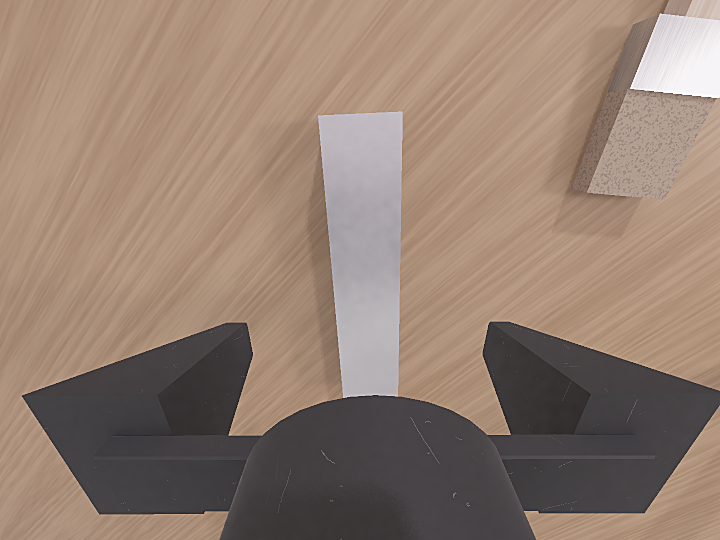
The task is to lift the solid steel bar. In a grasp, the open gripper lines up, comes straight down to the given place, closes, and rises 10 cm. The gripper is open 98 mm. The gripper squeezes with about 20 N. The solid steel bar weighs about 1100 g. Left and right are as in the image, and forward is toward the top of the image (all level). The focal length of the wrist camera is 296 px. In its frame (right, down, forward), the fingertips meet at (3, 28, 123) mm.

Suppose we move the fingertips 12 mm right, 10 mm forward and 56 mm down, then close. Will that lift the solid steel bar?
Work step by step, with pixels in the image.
Open fingertips: (301, 263) and (471, 263)
Their height above the table: 8 mm
Way in: clear.
The fingers overlap it by 17 mm from their tips.
Width at the pads: 35 mm
Once gripped, the pads press on it head-on.
Weight: about 1100 g
Center of mass: (366, 279), 8 mm horizontally from the middle of where it's gripped
The pads can hold that.
Answer: Yes.

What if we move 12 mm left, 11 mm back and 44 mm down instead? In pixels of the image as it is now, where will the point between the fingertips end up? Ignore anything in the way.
(343, 305)
